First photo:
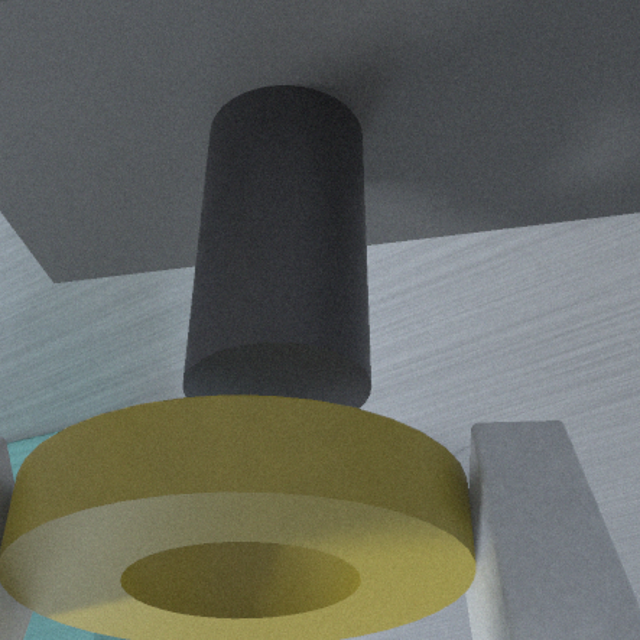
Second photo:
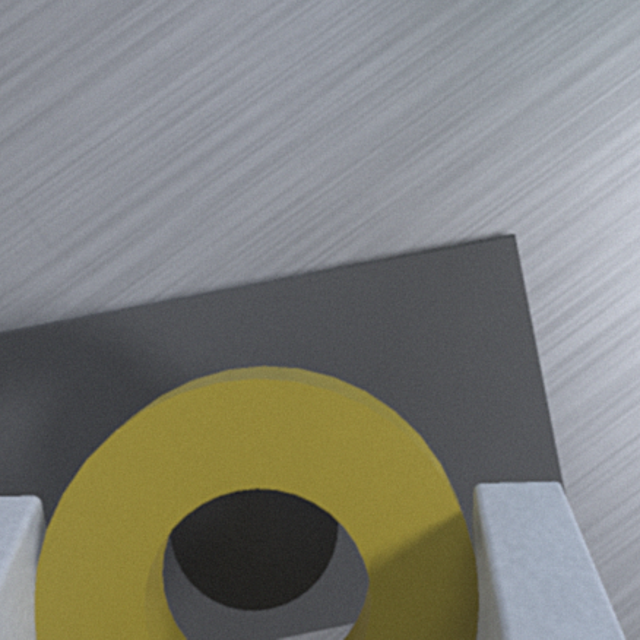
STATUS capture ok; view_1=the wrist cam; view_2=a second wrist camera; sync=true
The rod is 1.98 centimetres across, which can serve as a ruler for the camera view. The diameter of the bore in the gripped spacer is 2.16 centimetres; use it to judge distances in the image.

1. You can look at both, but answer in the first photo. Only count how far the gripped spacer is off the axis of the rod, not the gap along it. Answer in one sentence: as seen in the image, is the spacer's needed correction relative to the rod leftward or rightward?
Its needed correction is rightward.

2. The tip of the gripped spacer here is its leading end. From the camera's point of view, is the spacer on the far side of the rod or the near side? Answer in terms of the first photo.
The near side
